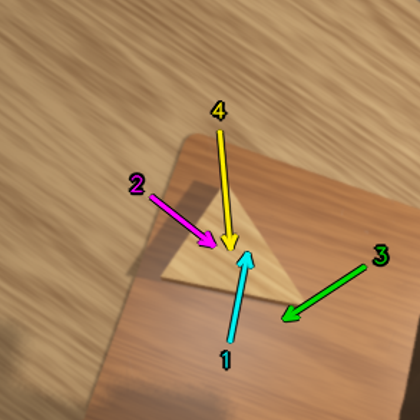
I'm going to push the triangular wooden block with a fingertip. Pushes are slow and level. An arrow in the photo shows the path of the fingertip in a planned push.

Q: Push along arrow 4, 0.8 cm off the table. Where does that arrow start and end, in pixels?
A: From (219, 131) to (230, 247)

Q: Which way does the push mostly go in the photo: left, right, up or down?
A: down

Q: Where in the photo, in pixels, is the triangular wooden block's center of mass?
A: (230, 257)

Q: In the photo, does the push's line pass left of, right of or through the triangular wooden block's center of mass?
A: Through it

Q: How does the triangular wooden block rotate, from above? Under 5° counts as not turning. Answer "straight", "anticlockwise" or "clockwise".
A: straight
